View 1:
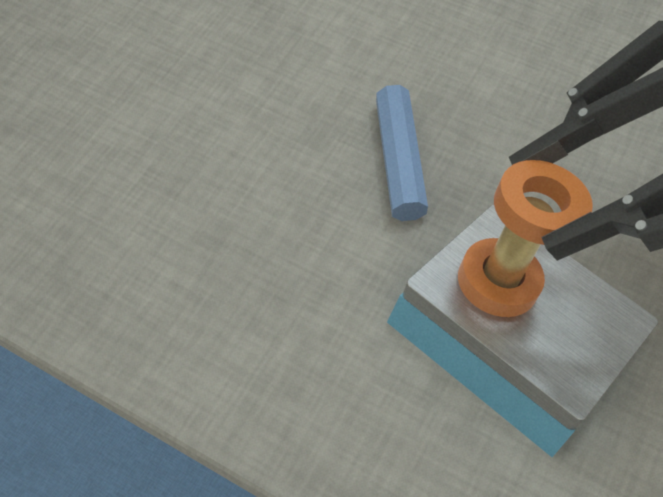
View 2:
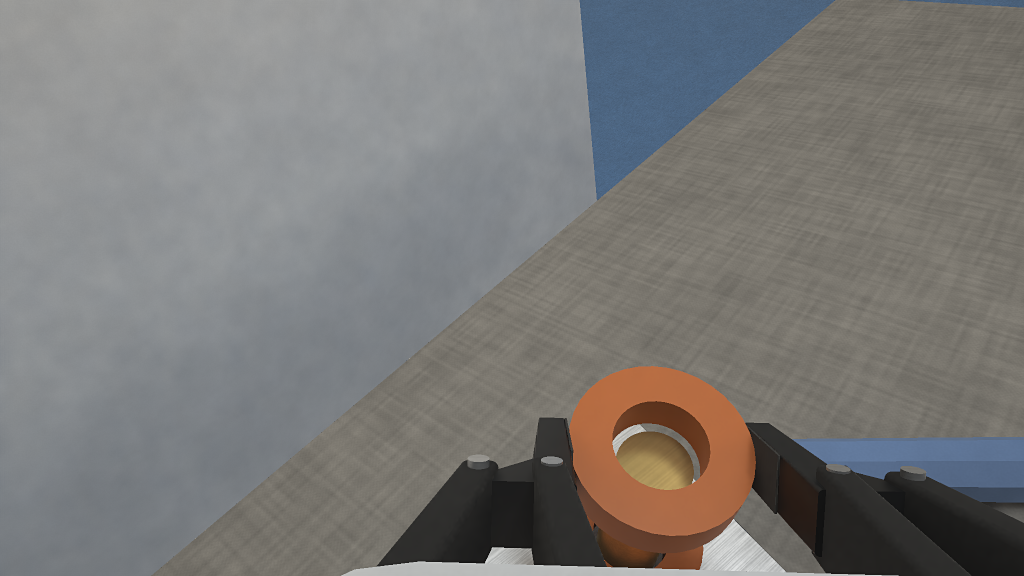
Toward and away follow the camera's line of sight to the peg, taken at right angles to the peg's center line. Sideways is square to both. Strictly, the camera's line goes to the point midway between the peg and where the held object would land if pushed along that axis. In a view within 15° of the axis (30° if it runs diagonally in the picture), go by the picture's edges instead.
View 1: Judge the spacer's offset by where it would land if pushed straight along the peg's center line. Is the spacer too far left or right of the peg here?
right
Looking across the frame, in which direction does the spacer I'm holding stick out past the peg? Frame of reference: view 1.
To the right.
